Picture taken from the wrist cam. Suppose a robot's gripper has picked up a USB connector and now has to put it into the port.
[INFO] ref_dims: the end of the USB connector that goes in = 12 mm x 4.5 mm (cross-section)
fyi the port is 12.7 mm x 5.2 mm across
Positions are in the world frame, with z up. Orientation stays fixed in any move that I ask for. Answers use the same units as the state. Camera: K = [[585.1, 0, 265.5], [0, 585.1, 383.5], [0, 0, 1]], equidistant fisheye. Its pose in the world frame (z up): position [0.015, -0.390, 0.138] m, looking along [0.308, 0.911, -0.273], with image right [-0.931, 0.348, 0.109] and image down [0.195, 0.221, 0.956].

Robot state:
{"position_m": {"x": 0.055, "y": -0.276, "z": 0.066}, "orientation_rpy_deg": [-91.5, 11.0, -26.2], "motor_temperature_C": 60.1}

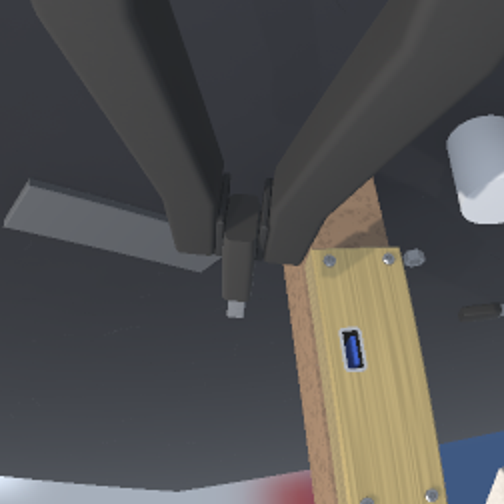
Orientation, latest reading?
[-91.5, 11.0, -26.2]

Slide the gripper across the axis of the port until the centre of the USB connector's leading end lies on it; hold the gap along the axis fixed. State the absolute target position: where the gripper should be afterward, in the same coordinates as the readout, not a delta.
{"x": 0.022, "y": -0.260, "z": 0.077}
